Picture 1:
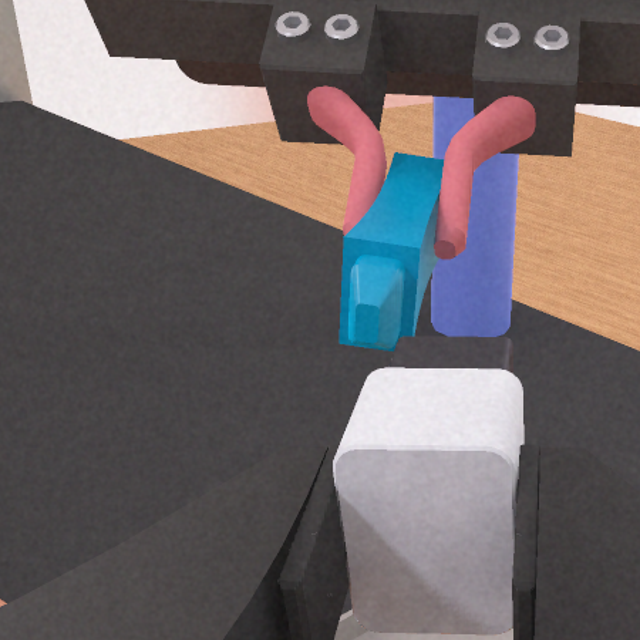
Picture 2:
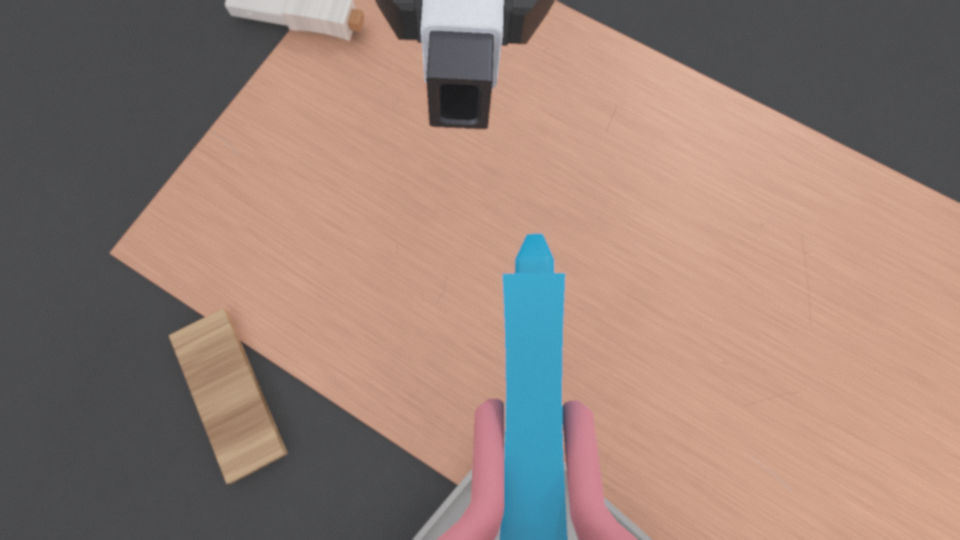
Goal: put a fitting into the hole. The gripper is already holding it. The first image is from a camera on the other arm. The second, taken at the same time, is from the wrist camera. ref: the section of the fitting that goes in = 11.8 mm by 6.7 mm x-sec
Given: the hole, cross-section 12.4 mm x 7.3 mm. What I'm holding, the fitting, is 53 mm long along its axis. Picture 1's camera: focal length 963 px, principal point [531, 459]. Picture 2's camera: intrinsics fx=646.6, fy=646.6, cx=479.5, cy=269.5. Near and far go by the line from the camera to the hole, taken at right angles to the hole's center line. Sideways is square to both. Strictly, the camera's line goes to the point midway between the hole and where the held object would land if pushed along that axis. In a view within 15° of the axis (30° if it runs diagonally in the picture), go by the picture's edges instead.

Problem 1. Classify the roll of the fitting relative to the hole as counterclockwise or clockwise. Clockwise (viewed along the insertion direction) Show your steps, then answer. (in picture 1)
Across its tip, its midline runs from [355, 322] to [378, 325]
Matched to the hole, that would run from [355, 323] to [378, 323]
So it's rolled about 9° counterclockwise
So: counterclockwise

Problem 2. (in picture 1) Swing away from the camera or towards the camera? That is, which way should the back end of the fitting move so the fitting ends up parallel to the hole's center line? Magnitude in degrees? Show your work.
Tip at [366, 323]
50 mm back along its center line: [418, 206]
If it were straight, that would be at [420, 205]
The difference has a component of 1.2 px away from the camera
At about 5.57 px/mm, that's 1.2 / 5.57 = 0.2 mm
Its back end leans asin(0.2 / 50) = 0° that way
So: 0 deg

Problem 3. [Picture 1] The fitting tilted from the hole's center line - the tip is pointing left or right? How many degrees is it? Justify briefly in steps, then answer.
Tip at [366, 323]
50 mm back along its center line: [418, 206]
If it were straight, that would be at [420, 205]
The difference has a component of 1.2 px left
At about 5.87 px/mm, that's 1.2 / 5.87 = 0.2 mm
Its back end leans asin(0.2 / 50) = 0° that way
So: 0 deg

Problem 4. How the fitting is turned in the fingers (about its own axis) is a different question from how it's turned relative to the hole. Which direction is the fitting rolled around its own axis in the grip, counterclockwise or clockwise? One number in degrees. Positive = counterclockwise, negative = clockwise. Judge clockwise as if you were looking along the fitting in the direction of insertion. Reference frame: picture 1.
6

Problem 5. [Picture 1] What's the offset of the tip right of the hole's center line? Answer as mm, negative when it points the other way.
-13.2

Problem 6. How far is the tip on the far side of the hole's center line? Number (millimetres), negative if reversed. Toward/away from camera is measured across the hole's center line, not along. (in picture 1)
6.7

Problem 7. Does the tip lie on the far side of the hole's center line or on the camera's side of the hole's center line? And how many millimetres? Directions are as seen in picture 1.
6.7 mm to the far side
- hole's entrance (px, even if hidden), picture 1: [458, 409]
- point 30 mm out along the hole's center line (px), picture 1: [482, 299]
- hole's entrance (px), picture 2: [459, 105]
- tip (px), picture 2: [535, 239]
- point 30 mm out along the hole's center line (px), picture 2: [451, 256]
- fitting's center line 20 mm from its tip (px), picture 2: [535, 349]
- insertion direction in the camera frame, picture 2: [0.03, -0.95, 0.31]
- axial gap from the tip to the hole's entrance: 25.5 mm
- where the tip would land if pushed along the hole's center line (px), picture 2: [535, 113]
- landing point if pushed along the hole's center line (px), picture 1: [322, 421]
